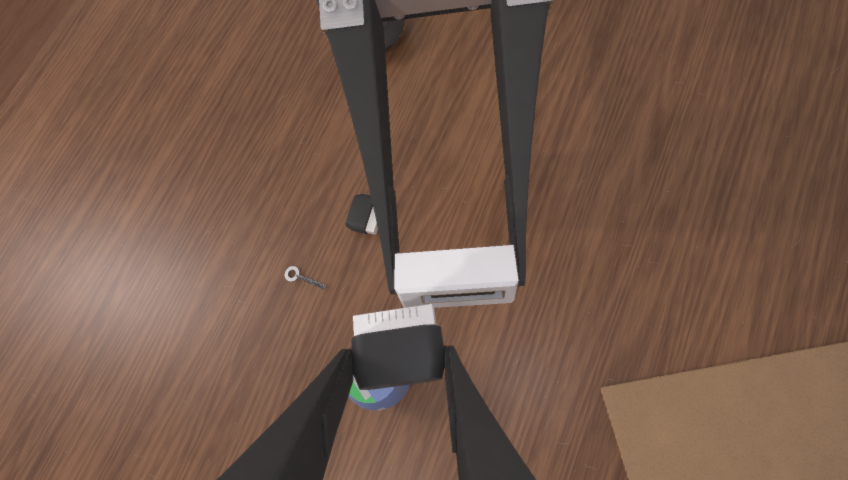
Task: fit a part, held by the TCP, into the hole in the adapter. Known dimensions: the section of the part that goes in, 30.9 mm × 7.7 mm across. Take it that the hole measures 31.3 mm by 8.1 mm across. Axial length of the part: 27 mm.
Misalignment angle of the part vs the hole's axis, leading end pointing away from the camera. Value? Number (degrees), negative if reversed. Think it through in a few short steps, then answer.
If it were straight, the part would be seen about 72° from end-on
It's seen about 75° from end-on
Its rear end leans 75 - 72 = 3° farther from the camera, so its leading end points closer to the camera
Final answer: -3
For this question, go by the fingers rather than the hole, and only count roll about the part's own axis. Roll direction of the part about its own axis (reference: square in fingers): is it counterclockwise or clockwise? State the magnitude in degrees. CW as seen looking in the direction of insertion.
7 degrees counterclockwise
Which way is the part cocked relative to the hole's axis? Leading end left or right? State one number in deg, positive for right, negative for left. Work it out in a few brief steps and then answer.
Leading end at (394, 312)
20 mm back along its center line: (398, 364)
If it were straight, that would be at (394, 364)
The difference has a component of 4.7 px right
At about 2.71 px/mm, that's 4.7 / 2.71 = 1.7 mm
Its rear end leans asin(1.7 / 20) = 5° that way, so its leading end points left
Final answer: -5
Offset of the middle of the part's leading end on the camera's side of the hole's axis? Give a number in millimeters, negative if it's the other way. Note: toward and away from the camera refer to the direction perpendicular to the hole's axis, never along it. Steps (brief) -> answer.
Leading end at (394, 312), hole at (462, 297)
Gap along the axis ≈ 4.4 mm
Pushed straight in, it lands at (394, 301)
Its miss has a component of 1.7 px farther from the camera
Scale that way ≈ 0.86 px/mm
Offset = 1.7 / 0.86 = 2.0 mm
Final answer: -2.0
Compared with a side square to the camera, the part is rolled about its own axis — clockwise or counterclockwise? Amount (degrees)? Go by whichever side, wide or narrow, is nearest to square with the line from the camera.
10 degrees counterclockwise
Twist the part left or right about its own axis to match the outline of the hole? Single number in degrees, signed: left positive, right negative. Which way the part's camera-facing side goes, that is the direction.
-2
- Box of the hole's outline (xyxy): [421, 290, 504, 303]
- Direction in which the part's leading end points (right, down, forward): [-0.11, -0.90, 0.42]
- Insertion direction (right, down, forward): [-0.02, -0.88, 0.47]
